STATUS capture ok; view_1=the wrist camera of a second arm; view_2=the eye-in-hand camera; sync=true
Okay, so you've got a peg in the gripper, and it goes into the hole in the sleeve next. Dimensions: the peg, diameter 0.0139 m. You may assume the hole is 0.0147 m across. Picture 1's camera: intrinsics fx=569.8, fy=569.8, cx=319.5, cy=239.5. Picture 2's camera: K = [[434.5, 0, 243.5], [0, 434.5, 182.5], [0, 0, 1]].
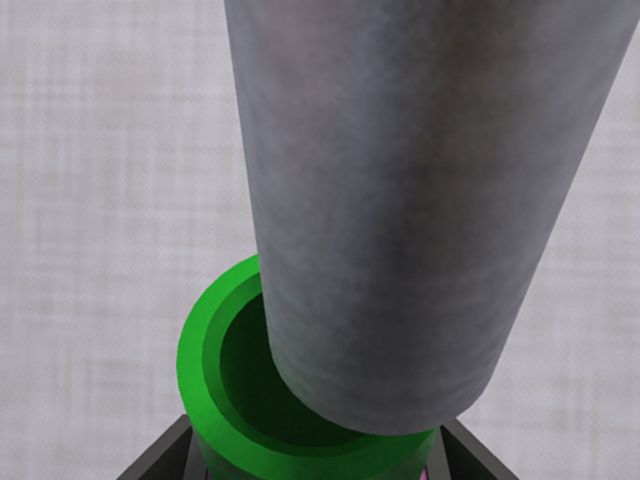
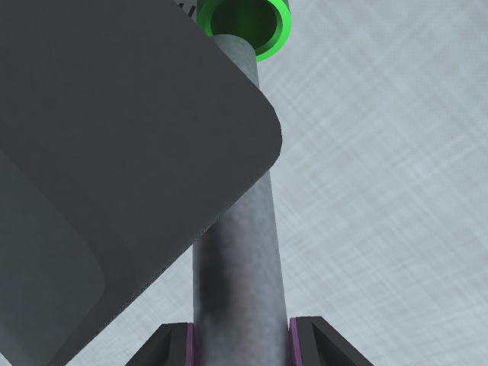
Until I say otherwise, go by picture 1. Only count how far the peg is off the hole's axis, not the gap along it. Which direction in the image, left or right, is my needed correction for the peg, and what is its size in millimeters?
Left, 4.4 mm
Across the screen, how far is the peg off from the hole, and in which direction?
4.4 mm to the right
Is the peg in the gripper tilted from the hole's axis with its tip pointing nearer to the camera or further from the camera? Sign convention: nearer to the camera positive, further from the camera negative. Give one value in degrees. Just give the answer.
1
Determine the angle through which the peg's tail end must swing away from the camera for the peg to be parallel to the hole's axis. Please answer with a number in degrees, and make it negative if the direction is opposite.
-1
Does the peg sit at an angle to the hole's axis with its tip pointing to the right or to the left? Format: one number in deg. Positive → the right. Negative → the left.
1
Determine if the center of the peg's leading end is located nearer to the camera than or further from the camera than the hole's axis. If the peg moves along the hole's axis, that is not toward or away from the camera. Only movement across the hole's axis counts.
nearer
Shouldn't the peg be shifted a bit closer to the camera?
No
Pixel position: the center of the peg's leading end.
x=382, y=326
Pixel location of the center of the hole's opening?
x=315, y=344
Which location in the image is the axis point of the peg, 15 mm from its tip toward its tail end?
x=407, y=123
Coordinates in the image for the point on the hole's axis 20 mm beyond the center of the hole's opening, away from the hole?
x=314, y=126
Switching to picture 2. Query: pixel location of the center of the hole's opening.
x=243, y=28
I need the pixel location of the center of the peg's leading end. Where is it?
x=223, y=60
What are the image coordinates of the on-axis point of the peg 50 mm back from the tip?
x=238, y=291
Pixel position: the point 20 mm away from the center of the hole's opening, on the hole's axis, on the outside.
x=248, y=98
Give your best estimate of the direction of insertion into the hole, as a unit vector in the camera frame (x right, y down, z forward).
[-0.05, -0.86, 0.52]
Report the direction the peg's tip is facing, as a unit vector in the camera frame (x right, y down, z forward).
[-0.07, -0.86, 0.51]
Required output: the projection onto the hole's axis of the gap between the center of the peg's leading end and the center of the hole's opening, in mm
7.2 mm
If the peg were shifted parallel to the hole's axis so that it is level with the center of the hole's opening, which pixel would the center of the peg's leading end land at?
x=222, y=37
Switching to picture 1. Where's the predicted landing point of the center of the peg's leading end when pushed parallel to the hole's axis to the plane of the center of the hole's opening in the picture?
x=373, y=383
